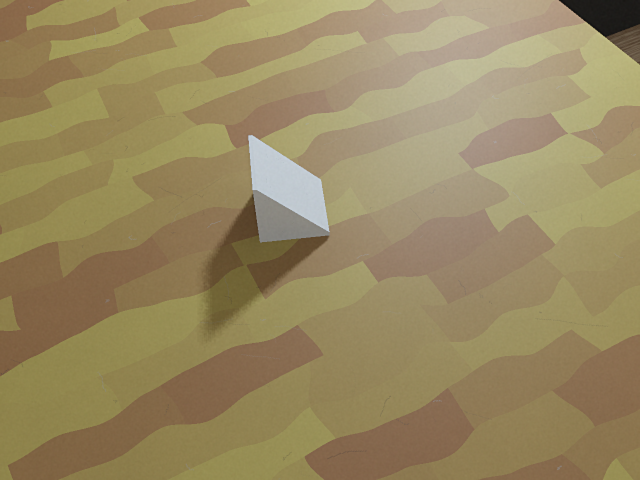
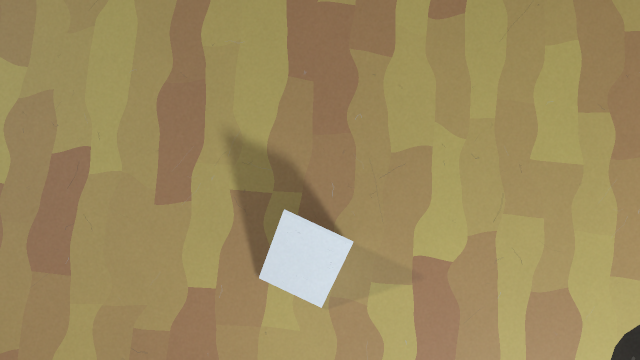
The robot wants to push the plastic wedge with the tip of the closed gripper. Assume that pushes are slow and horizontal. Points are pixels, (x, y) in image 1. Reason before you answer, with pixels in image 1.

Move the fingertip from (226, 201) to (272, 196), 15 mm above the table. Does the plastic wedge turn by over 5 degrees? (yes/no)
Center of mass: (280, 195)
The line of the push goes through the center of mass.
That leaves almost no lever to turn it.
Answer: no
